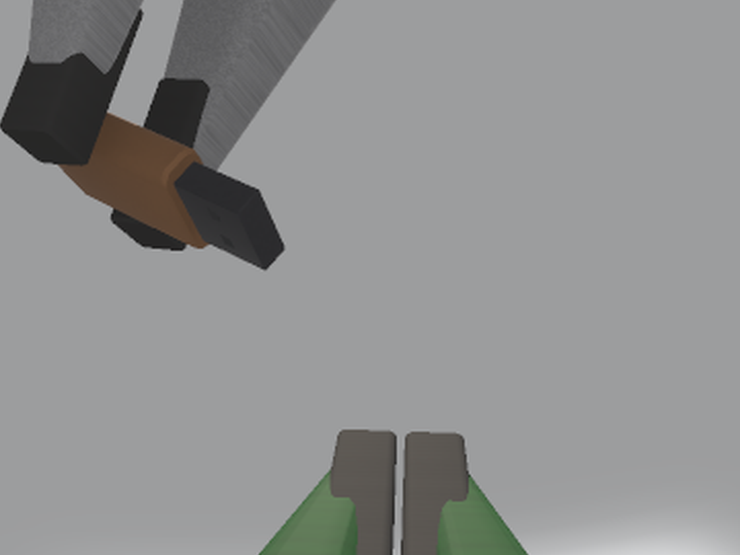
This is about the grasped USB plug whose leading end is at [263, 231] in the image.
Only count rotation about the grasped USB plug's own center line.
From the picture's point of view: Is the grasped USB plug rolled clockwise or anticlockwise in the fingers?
clockwise
